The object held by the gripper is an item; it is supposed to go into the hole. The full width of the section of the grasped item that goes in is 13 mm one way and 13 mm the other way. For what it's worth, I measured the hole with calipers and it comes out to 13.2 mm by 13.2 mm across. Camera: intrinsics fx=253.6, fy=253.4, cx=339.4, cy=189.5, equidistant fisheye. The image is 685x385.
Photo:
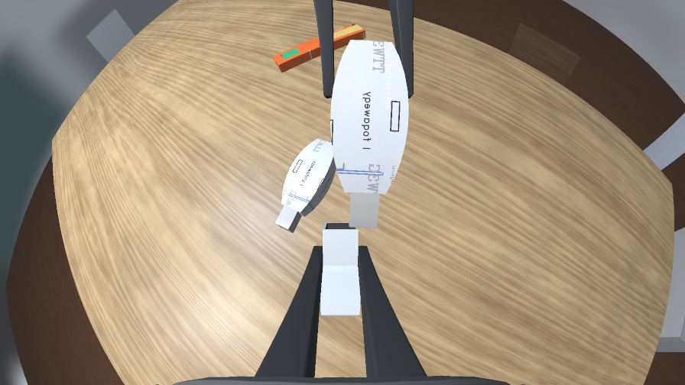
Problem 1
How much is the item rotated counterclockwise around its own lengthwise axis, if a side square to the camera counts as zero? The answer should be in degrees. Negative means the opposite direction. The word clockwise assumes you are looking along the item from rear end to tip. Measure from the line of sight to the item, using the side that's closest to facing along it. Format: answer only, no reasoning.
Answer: 3
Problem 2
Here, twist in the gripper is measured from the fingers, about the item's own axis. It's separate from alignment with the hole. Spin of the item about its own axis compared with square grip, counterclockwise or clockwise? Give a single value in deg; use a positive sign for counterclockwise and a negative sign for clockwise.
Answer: -3
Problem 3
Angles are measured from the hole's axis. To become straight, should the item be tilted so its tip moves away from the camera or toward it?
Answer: It should be tilted so its tip moves toward the camera.
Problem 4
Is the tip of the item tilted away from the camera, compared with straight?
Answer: Yes
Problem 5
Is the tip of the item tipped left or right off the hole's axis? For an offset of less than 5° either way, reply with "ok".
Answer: ok
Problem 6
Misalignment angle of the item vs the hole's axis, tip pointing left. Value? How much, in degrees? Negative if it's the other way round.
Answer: 2
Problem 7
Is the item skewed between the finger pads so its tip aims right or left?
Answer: left
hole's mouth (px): x=340, y=225
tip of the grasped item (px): x=362, y=222
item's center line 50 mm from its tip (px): x=368, y=117
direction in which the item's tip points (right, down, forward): [-0.03, 0.97, 0.24]
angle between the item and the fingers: 11°
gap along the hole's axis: 1.5 mm
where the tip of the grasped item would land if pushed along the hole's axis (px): x=362, y=225
